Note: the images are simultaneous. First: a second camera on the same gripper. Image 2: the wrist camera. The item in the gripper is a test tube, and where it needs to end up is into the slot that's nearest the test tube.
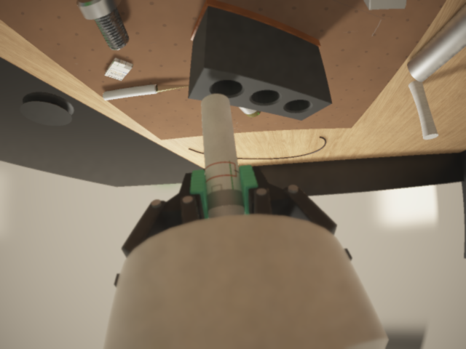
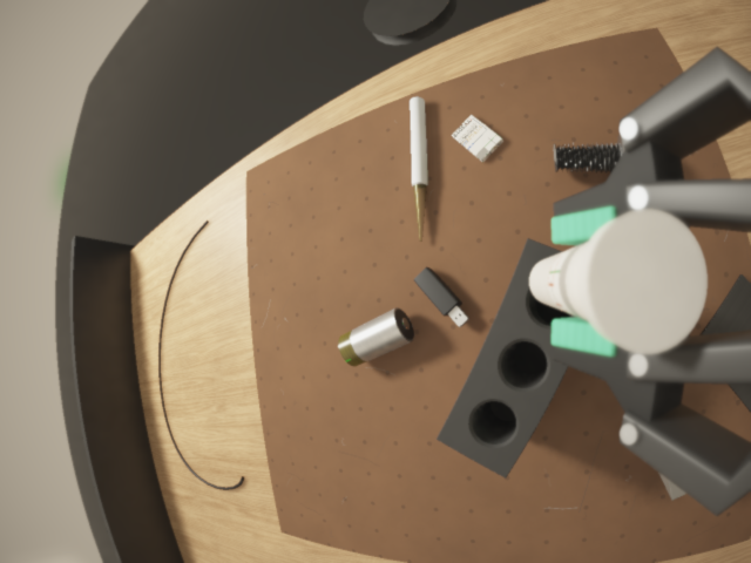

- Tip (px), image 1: (215, 102)
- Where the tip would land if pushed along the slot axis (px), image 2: (552, 283)
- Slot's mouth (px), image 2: (552, 301)
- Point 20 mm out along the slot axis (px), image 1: (227, 114)
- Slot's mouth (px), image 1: (226, 89)
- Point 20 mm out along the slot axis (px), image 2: (550, 299)
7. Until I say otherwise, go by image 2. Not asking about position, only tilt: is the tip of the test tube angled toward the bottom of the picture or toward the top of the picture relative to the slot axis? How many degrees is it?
Up, 6 degrees
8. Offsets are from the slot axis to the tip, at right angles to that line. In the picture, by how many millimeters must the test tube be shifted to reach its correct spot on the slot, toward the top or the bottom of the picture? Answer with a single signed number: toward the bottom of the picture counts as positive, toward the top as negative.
+8 mm
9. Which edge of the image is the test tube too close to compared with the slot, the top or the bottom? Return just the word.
top
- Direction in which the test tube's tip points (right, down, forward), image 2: [0.30, 0.00, 0.95]
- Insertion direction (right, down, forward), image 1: [-0.02, -0.98, 0.19]
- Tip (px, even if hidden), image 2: (551, 281)
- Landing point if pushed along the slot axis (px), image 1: (215, 89)
